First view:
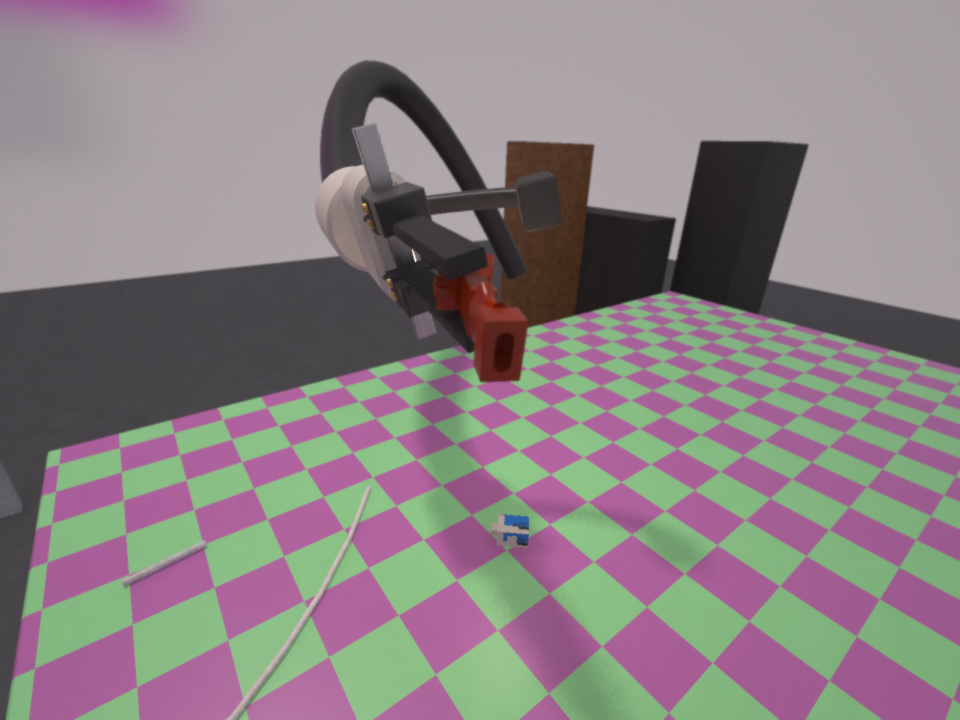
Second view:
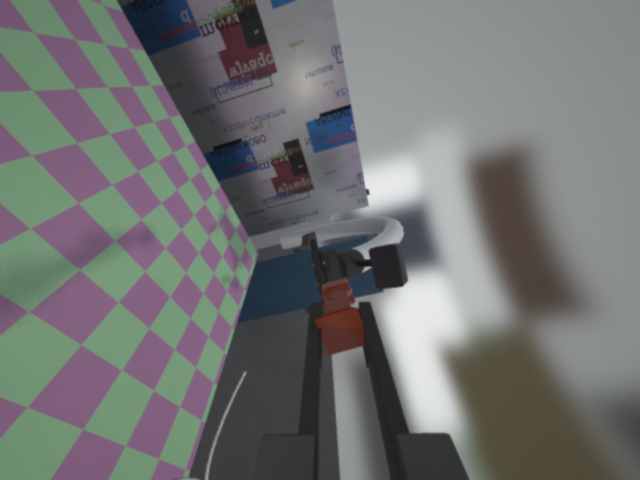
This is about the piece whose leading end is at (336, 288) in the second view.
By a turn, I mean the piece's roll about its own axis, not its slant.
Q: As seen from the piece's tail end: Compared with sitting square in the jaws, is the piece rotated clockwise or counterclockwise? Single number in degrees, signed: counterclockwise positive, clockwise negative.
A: 17
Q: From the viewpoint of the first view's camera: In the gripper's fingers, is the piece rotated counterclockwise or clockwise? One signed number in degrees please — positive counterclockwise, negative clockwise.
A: -17
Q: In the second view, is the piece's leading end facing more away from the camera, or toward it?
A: away
